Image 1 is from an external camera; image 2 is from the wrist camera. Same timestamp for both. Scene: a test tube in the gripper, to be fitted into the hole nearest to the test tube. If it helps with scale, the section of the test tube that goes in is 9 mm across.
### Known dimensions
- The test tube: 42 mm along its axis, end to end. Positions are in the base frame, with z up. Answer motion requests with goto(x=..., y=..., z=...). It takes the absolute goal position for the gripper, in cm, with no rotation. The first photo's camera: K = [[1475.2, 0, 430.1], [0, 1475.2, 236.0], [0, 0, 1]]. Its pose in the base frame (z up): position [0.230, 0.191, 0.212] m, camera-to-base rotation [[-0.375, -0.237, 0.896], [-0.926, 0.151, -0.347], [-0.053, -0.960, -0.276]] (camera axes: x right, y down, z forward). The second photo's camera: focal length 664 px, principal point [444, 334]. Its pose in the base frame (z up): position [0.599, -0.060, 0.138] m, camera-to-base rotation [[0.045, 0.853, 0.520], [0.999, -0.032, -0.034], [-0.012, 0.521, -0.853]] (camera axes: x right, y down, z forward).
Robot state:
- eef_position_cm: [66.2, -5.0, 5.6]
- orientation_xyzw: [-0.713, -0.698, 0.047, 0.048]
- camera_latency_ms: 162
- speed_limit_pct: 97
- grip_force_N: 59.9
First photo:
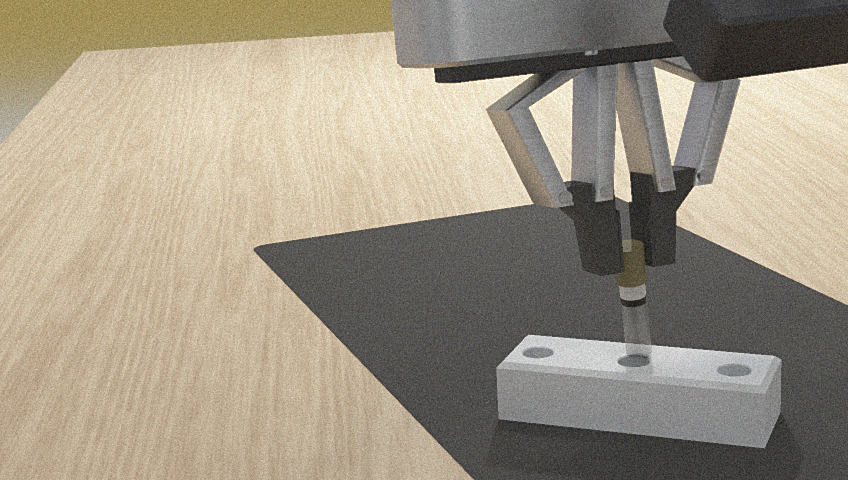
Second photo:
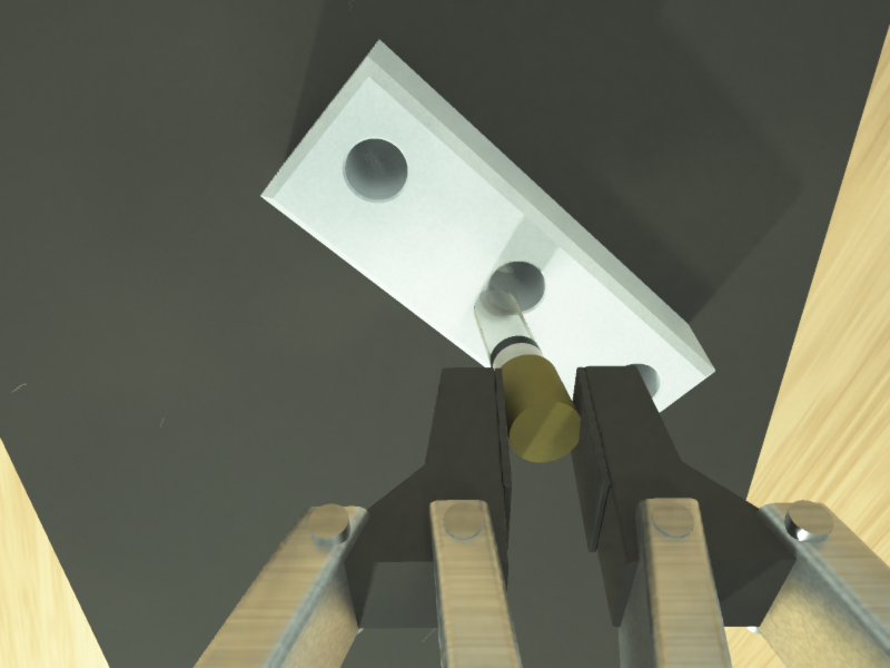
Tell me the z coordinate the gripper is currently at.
5.6
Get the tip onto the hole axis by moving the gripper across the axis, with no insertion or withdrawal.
goto(x=65.8, y=-4.6, z=5.6)
